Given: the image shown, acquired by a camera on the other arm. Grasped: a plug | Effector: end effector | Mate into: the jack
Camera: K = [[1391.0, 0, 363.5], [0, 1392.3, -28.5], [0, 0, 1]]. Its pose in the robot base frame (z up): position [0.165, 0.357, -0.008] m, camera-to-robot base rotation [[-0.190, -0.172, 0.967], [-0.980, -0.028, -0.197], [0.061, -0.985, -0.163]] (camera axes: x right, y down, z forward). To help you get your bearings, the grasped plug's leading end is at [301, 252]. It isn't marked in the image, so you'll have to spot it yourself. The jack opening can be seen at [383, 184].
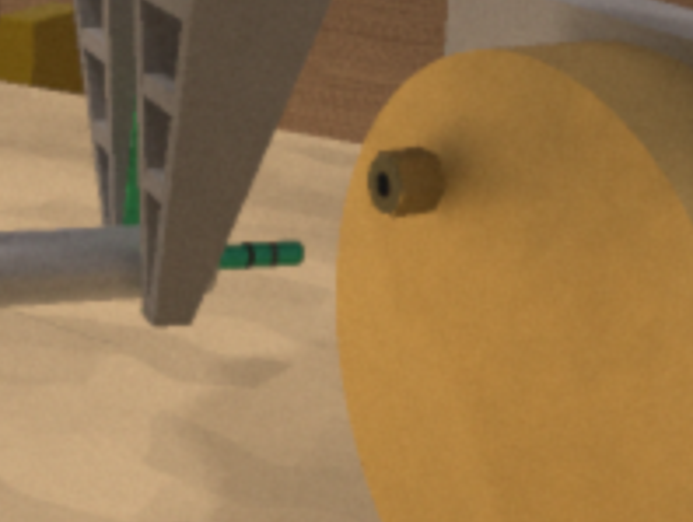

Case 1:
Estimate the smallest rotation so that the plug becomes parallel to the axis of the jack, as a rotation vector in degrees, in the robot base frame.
[-3, -1, 5]

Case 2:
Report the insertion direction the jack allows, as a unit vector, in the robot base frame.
[0.36, -0.93, 0.00]

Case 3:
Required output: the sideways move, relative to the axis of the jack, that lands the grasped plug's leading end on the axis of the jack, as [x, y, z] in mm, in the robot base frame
[2.3, 0.9, 7.2]

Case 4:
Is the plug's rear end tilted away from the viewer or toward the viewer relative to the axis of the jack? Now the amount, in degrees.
3° away

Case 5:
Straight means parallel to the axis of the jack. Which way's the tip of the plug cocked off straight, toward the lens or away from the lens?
Toward

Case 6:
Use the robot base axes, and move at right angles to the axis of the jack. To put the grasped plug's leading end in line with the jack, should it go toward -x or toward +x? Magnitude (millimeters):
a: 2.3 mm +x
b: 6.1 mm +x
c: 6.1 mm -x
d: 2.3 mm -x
a

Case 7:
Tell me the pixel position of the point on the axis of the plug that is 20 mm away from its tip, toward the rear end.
[162, 260]

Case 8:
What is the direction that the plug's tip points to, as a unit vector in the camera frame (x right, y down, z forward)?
[0.88, 0.04, 0.46]

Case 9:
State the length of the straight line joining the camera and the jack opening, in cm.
20.2 cm

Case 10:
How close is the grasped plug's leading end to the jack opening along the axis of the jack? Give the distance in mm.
14.4 mm

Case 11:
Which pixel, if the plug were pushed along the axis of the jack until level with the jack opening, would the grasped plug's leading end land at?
[389, 238]

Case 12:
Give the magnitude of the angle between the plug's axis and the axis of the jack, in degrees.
6
